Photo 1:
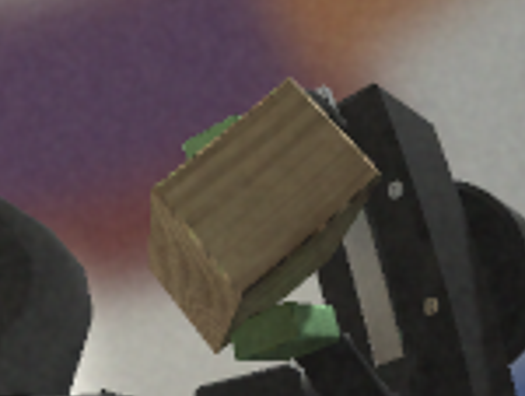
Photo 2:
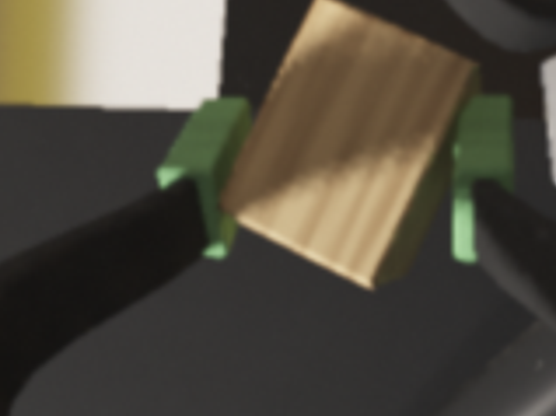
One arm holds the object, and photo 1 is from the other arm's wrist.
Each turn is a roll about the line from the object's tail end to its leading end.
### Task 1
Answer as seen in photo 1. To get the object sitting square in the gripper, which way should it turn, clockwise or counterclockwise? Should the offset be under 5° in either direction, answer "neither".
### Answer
Clockwise
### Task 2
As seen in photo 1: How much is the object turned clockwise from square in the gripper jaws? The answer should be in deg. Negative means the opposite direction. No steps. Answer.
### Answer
-25
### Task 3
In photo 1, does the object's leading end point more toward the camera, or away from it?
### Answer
Toward
